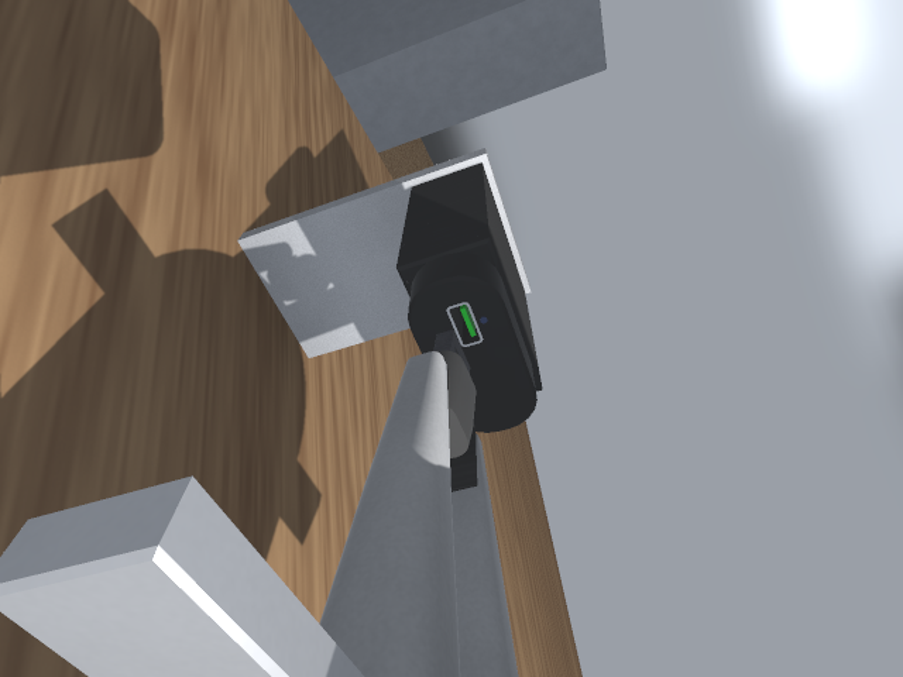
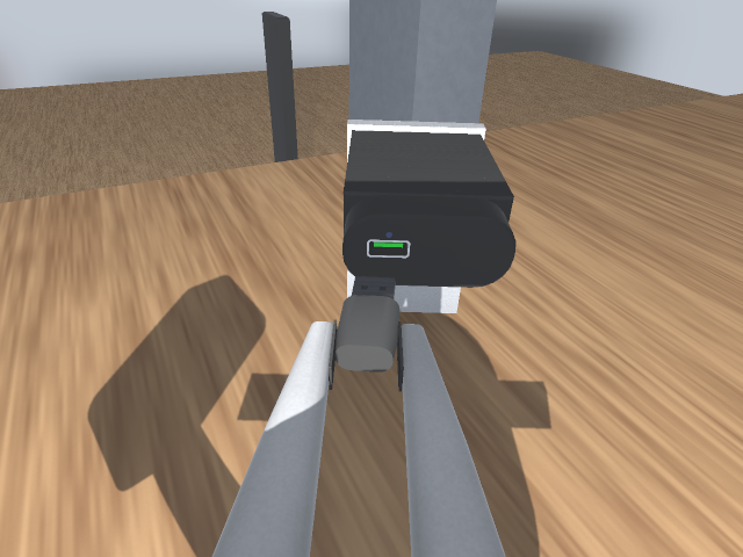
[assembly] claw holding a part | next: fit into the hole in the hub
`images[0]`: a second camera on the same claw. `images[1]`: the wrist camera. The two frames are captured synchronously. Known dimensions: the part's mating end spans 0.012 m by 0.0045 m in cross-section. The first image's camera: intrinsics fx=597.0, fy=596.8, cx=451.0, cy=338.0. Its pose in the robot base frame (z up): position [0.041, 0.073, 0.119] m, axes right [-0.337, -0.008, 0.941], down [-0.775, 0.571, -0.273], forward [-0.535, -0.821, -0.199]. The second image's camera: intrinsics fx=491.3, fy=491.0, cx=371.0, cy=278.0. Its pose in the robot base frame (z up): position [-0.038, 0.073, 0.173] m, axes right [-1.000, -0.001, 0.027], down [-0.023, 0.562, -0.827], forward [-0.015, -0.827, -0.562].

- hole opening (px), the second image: (388, 248)
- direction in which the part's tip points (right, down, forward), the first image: [0.09, -0.51, 0.86]
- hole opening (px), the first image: (465, 325)
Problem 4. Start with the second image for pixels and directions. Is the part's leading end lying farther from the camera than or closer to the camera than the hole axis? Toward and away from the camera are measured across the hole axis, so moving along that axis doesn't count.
farther
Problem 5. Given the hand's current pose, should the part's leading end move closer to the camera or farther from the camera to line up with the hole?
closer
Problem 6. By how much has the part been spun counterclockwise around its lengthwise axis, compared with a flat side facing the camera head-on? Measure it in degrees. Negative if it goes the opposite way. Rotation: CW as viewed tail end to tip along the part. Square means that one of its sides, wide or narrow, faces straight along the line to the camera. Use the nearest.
+7
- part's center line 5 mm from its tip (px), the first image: (452, 361)
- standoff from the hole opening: 17.1 mm
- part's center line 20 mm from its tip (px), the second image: (368, 327)
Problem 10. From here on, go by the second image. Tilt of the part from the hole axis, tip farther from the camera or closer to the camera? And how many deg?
3 degrees closer
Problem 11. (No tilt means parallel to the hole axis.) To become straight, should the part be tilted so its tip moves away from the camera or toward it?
It should be tilted so its tip moves away from the camera.
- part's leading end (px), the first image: (453, 351)
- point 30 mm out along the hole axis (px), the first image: (466, 394)
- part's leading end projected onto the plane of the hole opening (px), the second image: (375, 252)
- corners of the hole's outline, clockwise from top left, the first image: (448, 309), (466, 303), (481, 340), (463, 345)
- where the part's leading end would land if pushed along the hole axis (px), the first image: (454, 314)
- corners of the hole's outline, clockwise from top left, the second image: (369, 241), (408, 242), (407, 256), (368, 255)
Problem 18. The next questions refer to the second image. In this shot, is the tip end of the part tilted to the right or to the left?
It's tilted to the right.
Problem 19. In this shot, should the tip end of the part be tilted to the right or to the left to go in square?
It should be tilted to the left.
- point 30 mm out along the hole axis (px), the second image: (390, 304)
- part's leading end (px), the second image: (375, 282)
